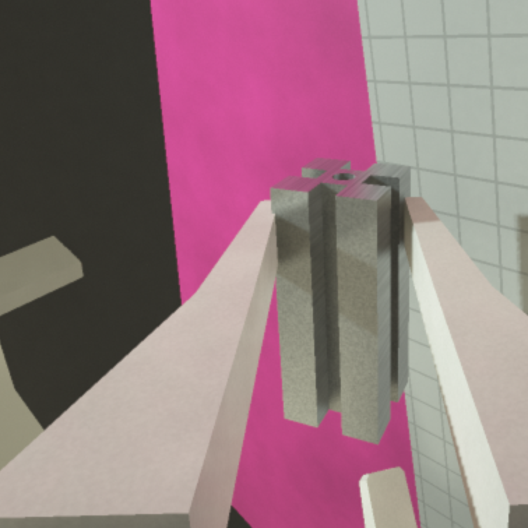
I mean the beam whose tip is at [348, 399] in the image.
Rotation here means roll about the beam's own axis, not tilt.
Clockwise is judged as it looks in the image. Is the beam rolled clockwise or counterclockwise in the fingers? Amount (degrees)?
23 degrees clockwise
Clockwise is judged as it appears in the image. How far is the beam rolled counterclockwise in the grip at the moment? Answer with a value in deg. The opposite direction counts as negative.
-23
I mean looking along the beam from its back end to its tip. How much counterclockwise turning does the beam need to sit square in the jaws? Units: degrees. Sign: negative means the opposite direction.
23
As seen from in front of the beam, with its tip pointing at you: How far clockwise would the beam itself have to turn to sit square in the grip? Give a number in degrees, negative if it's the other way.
23
